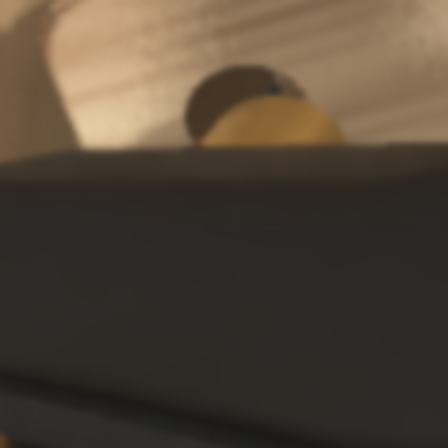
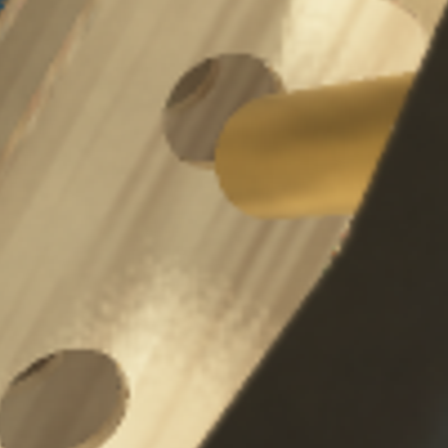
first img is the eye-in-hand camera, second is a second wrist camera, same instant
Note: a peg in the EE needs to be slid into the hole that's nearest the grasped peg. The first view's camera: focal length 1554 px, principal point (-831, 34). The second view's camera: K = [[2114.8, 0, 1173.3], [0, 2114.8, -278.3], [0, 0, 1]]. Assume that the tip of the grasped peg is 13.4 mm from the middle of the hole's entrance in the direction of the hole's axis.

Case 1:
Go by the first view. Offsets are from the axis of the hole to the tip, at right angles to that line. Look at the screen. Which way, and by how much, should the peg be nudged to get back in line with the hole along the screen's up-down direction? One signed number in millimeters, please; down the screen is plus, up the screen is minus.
-0.9 mm
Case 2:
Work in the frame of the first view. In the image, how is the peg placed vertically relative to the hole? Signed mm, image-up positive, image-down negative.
-0.9 mm
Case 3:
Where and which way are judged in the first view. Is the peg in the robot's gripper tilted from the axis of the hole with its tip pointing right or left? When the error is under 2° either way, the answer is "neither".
right
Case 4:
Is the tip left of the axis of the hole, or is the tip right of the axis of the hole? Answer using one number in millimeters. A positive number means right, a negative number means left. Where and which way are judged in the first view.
+0.4
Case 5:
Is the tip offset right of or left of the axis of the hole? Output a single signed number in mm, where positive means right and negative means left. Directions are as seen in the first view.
+0.4
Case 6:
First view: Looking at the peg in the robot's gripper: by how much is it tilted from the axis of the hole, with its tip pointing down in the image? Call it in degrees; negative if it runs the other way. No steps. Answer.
-11
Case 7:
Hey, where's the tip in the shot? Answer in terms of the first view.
(278, 151)
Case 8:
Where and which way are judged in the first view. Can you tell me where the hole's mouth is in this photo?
(247, 117)
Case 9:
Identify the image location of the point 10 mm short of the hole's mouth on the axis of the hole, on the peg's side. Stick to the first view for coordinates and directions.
(266, 133)
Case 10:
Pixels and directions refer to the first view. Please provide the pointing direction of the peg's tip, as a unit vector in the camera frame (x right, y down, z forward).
[0.69, -0.25, 0.68]
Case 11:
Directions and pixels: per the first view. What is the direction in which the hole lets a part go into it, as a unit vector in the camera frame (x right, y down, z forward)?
[0.46, -0.08, 0.88]
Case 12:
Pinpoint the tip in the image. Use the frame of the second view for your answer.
(276, 156)
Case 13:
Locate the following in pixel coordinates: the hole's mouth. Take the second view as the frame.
(225, 111)
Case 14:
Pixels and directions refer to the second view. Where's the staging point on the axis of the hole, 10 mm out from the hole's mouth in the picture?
(272, 147)
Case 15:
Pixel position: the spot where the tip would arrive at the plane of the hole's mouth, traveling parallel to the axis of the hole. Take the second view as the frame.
(214, 107)
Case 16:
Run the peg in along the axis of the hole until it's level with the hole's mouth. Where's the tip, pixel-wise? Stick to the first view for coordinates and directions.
(252, 128)
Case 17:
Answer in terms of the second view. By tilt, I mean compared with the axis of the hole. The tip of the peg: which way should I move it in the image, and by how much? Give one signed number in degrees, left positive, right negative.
-8°
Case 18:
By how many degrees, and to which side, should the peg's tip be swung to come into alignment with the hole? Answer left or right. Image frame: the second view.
8 degrees, right
